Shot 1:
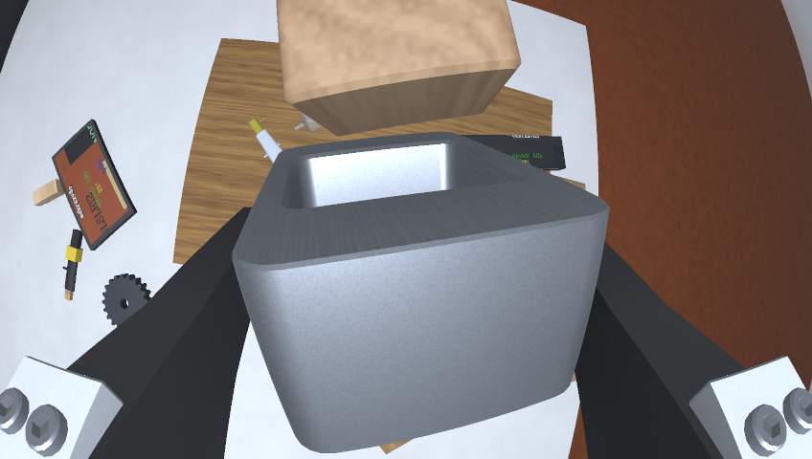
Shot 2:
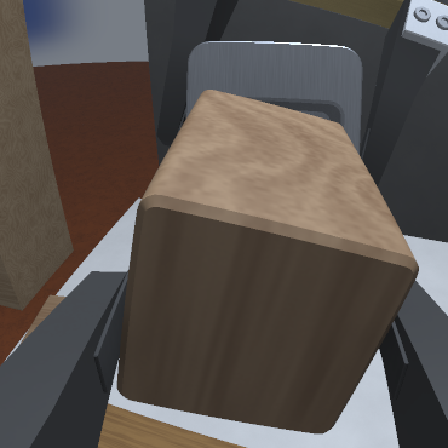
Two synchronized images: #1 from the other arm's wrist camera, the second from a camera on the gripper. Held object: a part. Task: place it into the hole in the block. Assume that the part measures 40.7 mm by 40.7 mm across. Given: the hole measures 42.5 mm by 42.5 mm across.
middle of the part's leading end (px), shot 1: (407,107)
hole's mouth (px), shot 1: (391,163)
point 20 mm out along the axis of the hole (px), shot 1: (385,69)
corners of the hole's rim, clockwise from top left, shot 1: (297,156), (451,139), (531,178), (285,209)
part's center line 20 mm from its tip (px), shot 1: (392,24)
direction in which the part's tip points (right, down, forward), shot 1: [0.16, 0.98, 0.09]
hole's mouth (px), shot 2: (270,168)
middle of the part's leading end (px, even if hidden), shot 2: (256,170)
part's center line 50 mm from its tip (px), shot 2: (254,262)
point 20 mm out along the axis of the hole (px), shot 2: (270,170)
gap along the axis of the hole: 11.6 mm
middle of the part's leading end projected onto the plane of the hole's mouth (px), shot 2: (257,169)
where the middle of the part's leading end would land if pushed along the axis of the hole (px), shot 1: (410,160)
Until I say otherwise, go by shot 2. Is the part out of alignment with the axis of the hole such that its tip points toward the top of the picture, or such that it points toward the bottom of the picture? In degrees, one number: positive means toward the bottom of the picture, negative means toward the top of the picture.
-19
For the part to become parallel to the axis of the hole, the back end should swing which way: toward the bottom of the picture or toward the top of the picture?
up
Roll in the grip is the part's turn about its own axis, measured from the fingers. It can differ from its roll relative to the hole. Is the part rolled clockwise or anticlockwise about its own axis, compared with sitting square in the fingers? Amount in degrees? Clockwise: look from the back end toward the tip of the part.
clockwise, 13 degrees
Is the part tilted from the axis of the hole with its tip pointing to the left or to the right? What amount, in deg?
left, 1 degree
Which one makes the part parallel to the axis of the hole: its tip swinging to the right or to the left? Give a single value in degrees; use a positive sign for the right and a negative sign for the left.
1
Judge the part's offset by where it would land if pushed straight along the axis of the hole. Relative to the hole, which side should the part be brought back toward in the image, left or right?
Right
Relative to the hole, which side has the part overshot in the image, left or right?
Left
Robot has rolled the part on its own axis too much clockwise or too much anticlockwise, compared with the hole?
clockwise
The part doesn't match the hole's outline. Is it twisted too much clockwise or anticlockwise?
clockwise
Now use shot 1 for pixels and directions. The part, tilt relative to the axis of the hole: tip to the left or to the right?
right
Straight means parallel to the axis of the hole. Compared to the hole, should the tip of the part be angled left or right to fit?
Left.
